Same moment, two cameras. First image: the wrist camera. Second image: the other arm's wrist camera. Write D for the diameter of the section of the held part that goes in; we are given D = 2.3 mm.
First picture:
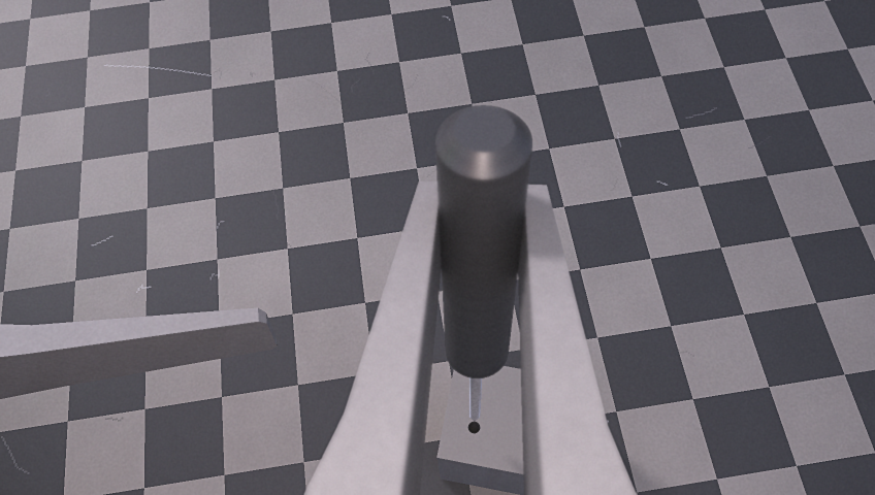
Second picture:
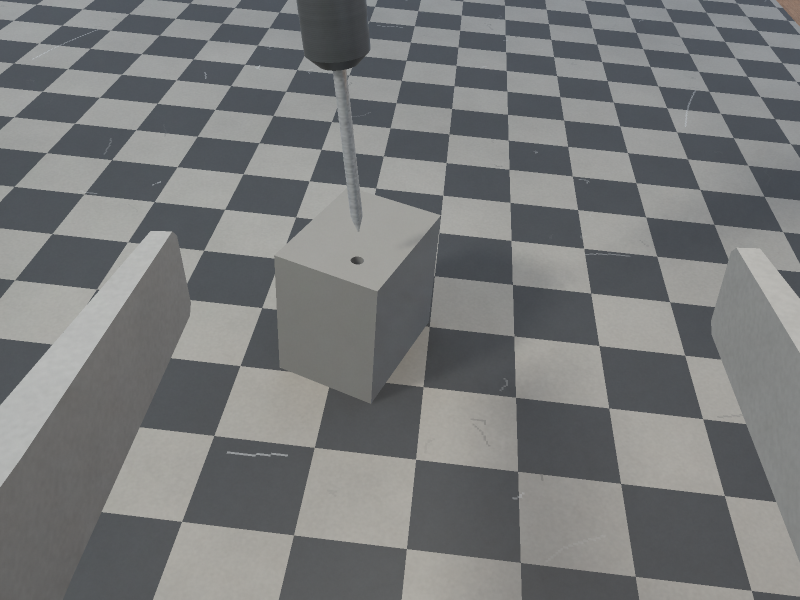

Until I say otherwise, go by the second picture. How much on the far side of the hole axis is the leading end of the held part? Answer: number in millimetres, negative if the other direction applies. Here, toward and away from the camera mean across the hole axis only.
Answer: 0
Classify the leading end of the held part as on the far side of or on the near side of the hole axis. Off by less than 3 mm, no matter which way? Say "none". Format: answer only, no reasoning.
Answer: none
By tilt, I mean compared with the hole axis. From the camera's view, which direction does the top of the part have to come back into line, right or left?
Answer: Right
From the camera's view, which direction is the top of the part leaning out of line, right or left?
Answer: Left
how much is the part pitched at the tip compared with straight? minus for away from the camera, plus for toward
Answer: +2°
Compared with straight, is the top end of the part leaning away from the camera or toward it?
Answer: Away
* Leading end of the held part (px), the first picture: (474, 420)
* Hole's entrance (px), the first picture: (474, 427)
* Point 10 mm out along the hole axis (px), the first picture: (474, 416)
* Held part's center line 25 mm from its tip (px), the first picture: (476, 370)
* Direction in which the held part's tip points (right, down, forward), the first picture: [0.03, 0.54, 0.84]
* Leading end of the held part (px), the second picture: (358, 231)
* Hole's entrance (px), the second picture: (357, 260)
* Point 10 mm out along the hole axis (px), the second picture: (358, 216)
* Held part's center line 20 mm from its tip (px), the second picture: (346, 131)
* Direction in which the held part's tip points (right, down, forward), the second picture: [0.06, 0.79, 0.60]
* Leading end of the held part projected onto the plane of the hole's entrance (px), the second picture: (357, 260)
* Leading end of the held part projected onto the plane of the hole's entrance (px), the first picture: (474, 427)
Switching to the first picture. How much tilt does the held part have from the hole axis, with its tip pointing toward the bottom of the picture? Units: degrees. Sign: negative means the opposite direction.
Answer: 8
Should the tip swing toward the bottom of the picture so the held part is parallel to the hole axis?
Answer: No
